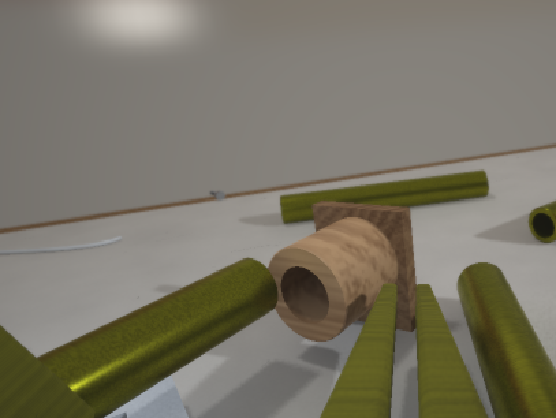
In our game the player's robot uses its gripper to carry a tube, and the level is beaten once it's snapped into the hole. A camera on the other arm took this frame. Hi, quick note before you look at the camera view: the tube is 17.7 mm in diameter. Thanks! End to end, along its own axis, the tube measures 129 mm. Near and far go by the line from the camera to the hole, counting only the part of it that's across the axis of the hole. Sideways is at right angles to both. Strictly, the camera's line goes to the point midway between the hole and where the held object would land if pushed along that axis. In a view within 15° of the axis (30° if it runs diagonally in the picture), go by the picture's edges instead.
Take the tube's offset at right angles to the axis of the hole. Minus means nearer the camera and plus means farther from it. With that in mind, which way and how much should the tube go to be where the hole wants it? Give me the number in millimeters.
-10.1 mm
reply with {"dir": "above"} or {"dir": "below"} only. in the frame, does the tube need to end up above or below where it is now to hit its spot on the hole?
{"dir": "below"}
